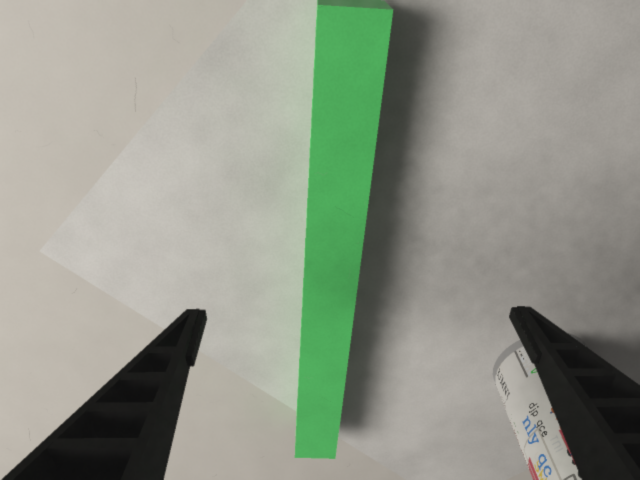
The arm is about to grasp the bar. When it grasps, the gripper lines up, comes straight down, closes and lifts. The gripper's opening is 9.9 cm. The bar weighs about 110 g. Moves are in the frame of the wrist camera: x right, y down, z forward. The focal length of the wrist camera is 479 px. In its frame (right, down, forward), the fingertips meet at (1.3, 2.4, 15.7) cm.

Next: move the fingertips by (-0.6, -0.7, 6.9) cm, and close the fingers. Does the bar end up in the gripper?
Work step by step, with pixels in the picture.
Open fingertips: (229, 275) and (439, 273)
Their height above the table: 0.5 cm
Way in: clear.
The fingers overlap it by 1.8 cm from their tips.
Width at the pads: 2.3 cm
Once gripped, the pads press on it head-on.
Weight: about 110 g
Center of mass: (328, 284), 0.2 cm horizontally from the middle of where it's gripped
The pads can hold that.
Answer: Yes.

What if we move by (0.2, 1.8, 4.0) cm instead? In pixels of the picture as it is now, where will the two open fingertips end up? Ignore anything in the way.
(233, 341) and (474, 339)

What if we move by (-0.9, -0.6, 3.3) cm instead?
(204, 286) and (454, 284)

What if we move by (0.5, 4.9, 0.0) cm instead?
(223, 464) and (526, 462)

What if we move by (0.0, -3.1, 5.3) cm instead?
(235, 224) and (461, 222)

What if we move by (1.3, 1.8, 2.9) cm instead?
(257, 347) and (513, 345)

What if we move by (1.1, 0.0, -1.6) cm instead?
(230, 322) and (568, 319)

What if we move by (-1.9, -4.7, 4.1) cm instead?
(185, 185) and (424, 183)
